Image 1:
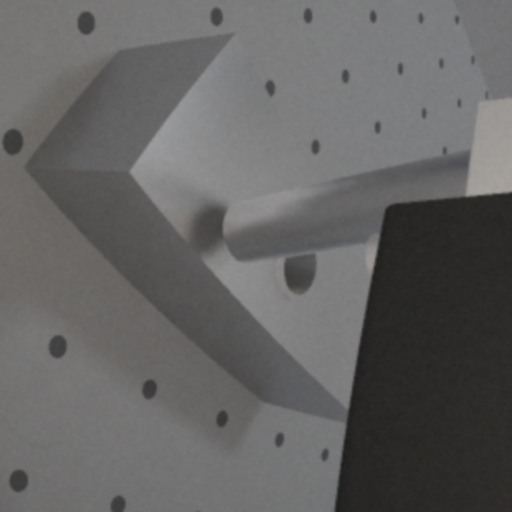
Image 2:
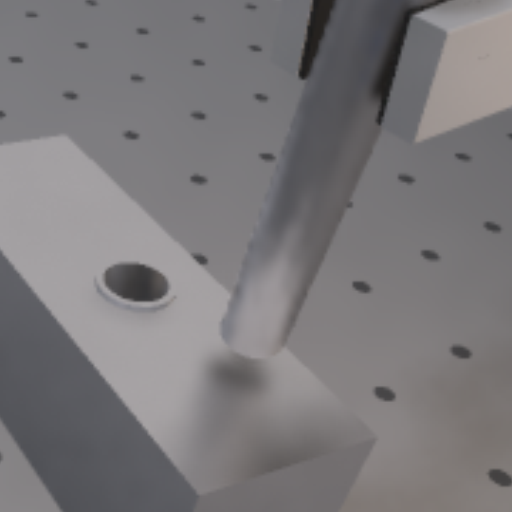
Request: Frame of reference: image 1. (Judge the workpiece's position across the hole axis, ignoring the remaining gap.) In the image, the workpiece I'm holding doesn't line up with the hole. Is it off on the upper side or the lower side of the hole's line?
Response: upper
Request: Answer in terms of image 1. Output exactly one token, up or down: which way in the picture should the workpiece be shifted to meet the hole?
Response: down
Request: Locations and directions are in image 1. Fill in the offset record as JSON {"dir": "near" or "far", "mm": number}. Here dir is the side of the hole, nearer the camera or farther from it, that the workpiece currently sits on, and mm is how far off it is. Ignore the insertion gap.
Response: {"dir": "near", "mm": 25.2}
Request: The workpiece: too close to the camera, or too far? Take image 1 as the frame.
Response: Too close
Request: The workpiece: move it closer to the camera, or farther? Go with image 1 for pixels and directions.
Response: Farther
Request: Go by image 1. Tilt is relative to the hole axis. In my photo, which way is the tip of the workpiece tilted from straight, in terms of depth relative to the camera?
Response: Away from the camera
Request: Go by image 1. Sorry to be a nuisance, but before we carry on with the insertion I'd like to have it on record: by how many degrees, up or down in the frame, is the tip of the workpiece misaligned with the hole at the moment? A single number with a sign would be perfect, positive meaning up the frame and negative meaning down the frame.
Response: -12°
